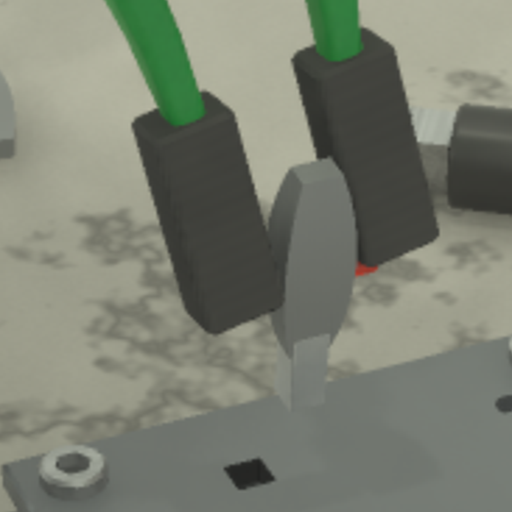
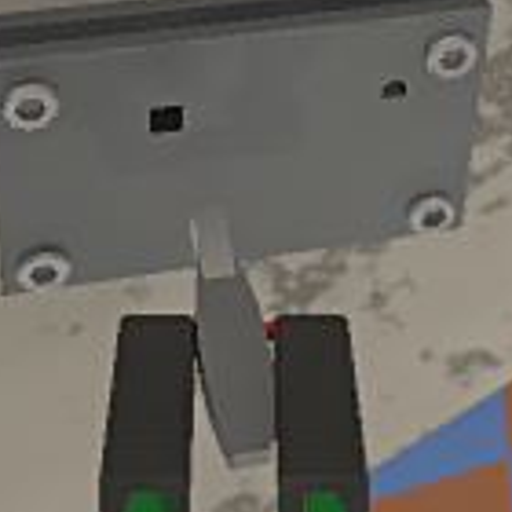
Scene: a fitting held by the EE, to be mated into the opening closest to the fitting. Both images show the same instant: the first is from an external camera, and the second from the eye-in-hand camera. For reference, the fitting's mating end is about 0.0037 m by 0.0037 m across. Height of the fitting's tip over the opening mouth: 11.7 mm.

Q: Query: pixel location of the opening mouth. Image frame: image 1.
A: (249, 474)

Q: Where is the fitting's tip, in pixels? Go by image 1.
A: (299, 396)

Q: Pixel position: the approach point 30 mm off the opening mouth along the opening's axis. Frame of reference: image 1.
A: (252, 218)

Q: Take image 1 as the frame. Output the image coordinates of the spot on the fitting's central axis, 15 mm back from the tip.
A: (308, 277)

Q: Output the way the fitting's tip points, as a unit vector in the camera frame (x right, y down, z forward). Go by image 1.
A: [-0.05, 0.80, 0.60]

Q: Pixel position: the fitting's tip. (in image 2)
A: (206, 217)

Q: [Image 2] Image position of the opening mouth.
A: (166, 119)

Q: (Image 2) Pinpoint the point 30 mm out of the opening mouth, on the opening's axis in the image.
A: (209, 326)

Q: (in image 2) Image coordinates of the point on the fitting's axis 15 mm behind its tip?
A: (229, 337)

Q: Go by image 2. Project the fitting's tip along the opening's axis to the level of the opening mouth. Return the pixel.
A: (190, 145)

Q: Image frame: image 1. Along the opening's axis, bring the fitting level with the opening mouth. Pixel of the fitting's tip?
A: (297, 493)

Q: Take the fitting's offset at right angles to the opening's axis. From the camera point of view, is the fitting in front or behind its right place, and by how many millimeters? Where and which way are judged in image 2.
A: Behind, 5.1 mm

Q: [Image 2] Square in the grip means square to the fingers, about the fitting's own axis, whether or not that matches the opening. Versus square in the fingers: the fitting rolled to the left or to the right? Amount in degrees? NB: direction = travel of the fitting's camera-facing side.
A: right, 2 degrees

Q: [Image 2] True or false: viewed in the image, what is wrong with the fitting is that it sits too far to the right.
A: True

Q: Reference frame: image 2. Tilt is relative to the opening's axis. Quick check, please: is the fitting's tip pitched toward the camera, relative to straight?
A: Yes

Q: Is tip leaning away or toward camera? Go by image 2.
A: toward

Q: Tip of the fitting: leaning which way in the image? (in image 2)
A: Right
